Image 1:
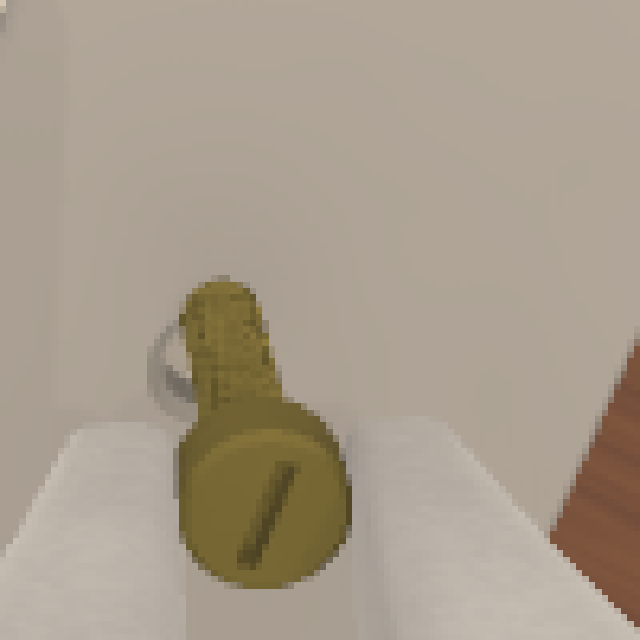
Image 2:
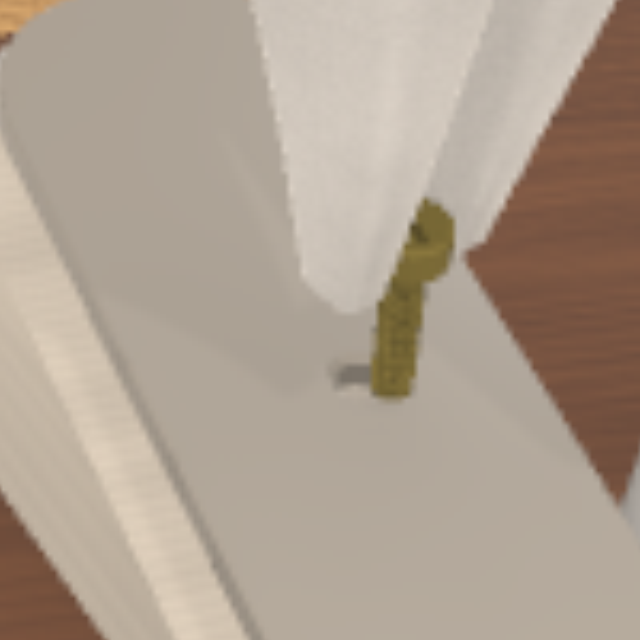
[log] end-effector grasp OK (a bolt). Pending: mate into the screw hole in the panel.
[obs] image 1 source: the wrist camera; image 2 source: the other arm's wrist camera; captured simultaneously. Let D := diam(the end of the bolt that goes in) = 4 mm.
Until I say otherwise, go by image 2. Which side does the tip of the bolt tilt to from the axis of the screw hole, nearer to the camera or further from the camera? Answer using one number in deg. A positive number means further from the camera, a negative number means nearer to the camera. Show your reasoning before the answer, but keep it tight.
If it were straight, the bolt would be seen about 46° from end-on
It's seen about 44° from end-on
Its back end leans 46 - 44 = 2° nearer to the camera, so its tip points further from the camera
Answer: 2

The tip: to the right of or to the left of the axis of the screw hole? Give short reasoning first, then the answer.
Tip at (391, 385), screw hole at (361, 375)
Gap along the axis ≈ 2.1 mm
Pushed straight in, it lands at (388, 402)
Its miss has a component of 30.5 px to the right
Scale that way ≈ 11.2 px/mm
Offset = 30.5 / 11.2 = 2.7 mm
Answer: right

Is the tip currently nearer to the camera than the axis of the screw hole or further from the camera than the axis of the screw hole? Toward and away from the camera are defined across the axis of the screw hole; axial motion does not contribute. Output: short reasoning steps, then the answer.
Image 2: tip at (391, 385), screw hole at (361, 375)
Image 1: tip at (220, 315), screw hole at (208, 370)
Let g be the gap along the axis, d the offset away from image 2's camera, and s the offset to the right in image 2
s ≈ 2.7 mm
In image 2 it looks -0.5 mm out along the axis: 0.72 g + 0.7 d = -0.5
In image 1 it looks 0.9 mm across the axis (right is positive): -0.83 d - 0.55 s = 0.9
Solving: g = 2.1 mm, d = -2.9 mm
Answer: nearer
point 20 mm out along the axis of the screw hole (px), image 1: (235, 576)
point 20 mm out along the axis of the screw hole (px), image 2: (386, 208)
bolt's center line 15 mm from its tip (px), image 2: (406, 264)
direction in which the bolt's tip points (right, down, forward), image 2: [-0.09, 0.71, 0.70]
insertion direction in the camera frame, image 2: [-0.12, 0.72, 0.68]
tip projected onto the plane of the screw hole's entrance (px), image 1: (218, 296)

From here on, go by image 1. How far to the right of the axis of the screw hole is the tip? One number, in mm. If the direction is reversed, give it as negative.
0.9
